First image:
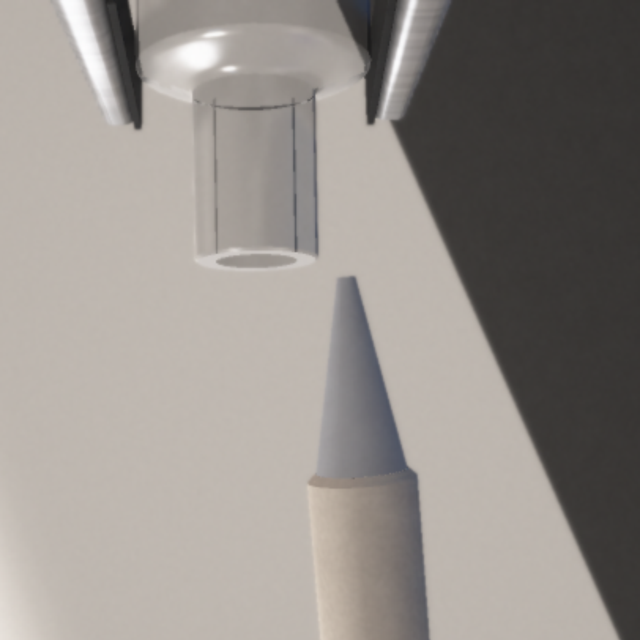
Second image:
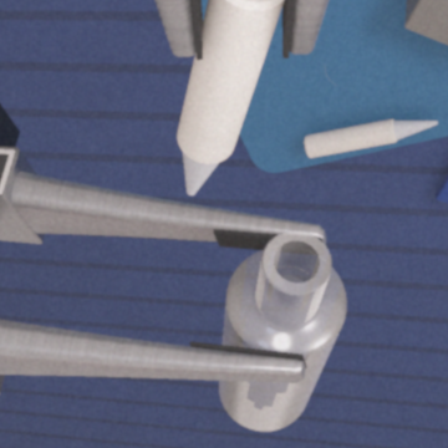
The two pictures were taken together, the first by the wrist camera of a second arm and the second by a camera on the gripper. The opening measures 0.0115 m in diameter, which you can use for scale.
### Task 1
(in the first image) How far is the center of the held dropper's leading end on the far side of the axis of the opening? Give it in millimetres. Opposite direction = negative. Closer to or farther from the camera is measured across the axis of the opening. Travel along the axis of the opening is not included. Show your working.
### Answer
The first image: tip at (346, 276), opening at (256, 261)
The second image: tip at (191, 191), opening at (296, 261)
Let g be the gap along the axis, d the offset away from the first image's camera, and s the offset to the right in the first image
s ≈ 11.5 mm
In the first image it looks 2.0 mm out along the axis: 0.99 g + 0.17 d - 0.01 s = 2.0
In the second image it looks -29.7 mm across the axis (right is positive): 0.99 d - 0.11 s = -29.7
Solving: g = 7.1 mm, d = -28.7 mm
Answer: -28.7
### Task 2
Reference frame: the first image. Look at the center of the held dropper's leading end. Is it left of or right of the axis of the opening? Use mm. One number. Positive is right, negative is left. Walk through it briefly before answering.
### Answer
Tip at (346, 276), opening at (256, 261)
Gap along the axis ≈ 7.1 mm
Pushed straight in, it lands at (345, 216)
Its miss has a component of 88.4 px right
Scale that way ≈ 7.72 px/mm
Offset = 88.4 / 7.72 = 11.5 mm
Answer: 11.5
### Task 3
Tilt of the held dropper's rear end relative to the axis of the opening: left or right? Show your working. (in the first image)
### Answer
Tip at (346, 276)
30 mm back along its center line: (366, 528)
If it were straight, that would be at (351, 533)
The difference has a component of 16.8 px right
At about 8.5 px/mm, that's 16.8 / 8.5 = 2.0 mm
Its rear end leans asin(2.0 / 30) = 4° that way, so its tip points left
Answer: Right
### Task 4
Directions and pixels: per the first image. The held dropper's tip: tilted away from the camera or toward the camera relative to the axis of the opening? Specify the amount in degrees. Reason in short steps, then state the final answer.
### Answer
If it were straight, the held dropper would be seen about 81° from end-on
It's seen about 89° from end-on
Its rear end leans 89 - 81 = 8° away from the camera, so its tip points toward the camera
Answer: Toward, 8°
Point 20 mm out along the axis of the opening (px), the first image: (259, 401)
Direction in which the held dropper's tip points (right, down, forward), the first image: [-0.09, -0.99, -0.11]
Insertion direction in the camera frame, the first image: [-0.02, -1.00, 0.03]
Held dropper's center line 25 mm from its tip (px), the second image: (207, 135)
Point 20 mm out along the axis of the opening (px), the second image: (305, 227)
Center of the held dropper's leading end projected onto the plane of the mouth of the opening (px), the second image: (191, 204)
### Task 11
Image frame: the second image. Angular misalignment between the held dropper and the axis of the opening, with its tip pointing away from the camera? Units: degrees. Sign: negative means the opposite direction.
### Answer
-4
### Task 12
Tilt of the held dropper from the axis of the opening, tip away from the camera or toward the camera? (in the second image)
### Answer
Toward
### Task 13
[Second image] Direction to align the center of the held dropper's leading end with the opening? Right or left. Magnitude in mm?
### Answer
Right, 28.1 mm
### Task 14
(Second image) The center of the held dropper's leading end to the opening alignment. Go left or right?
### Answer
Right
